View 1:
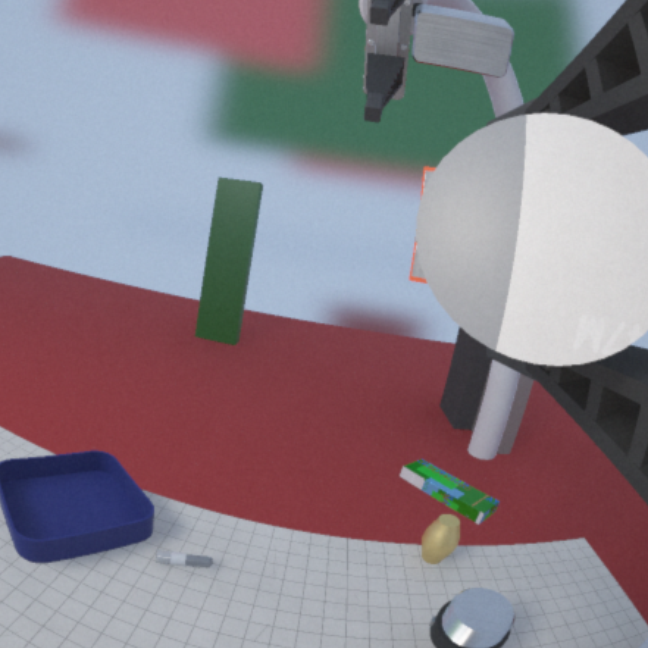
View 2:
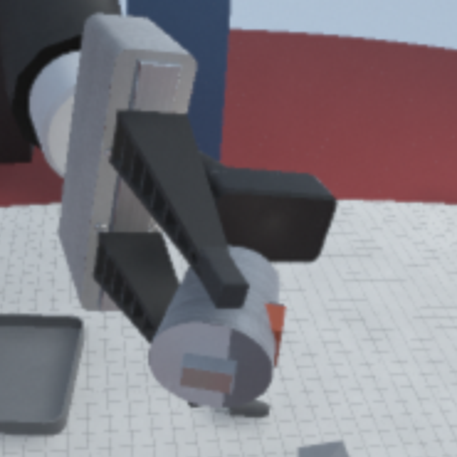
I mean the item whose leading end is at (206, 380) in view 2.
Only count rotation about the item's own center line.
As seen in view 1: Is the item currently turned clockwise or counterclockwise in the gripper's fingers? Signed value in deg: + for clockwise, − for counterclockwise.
8.4
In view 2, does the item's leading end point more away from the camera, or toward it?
Toward
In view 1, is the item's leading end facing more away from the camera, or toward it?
Away
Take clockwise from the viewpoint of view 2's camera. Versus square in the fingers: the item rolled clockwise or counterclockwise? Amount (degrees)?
8.4° counterclockwise
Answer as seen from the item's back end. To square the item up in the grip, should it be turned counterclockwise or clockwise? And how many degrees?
8.4° counterclockwise
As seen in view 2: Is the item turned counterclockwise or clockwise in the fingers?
Counterclockwise
